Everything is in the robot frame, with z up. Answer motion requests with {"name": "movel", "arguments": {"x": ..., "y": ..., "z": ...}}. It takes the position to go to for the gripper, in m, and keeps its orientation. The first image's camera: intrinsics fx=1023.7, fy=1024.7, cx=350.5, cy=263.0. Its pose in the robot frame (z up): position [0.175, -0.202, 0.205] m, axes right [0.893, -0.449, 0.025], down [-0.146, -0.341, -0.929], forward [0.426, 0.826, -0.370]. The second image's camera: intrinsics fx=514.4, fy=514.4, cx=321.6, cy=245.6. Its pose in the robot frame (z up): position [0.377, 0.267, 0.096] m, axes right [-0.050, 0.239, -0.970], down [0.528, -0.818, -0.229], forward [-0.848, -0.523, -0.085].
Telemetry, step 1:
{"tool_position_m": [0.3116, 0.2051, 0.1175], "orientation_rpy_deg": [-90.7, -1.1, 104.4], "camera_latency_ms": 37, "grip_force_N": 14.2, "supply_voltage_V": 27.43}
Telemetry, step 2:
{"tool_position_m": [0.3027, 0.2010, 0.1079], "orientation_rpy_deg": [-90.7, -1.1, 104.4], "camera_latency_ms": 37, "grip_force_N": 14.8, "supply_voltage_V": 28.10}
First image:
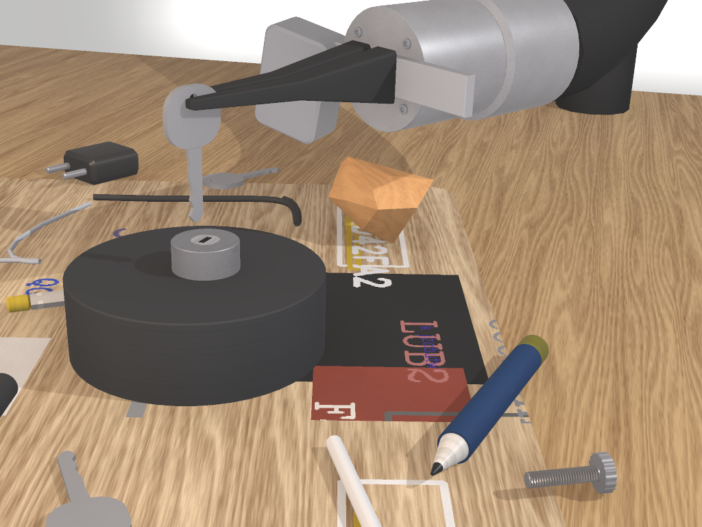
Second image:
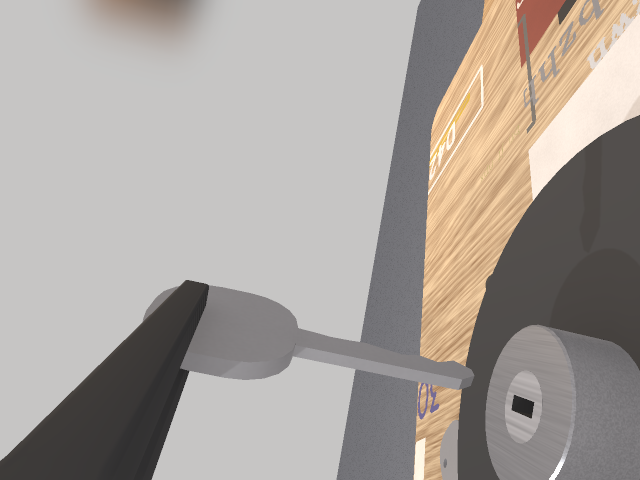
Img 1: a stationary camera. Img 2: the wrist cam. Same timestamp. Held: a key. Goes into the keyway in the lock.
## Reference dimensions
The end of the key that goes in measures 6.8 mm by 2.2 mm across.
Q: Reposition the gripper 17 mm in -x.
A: {"name": "movel", "arguments": {"x": 0.2857, "y": 0.2010, "z": 0.1079}}
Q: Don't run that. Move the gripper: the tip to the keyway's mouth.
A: {"name": "movel", "arguments": {"x": 0.3068, "y": 0.2006, "z": 0.0987}}
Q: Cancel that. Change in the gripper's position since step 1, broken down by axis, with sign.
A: [-0.0089, -0.0041, -0.0096]
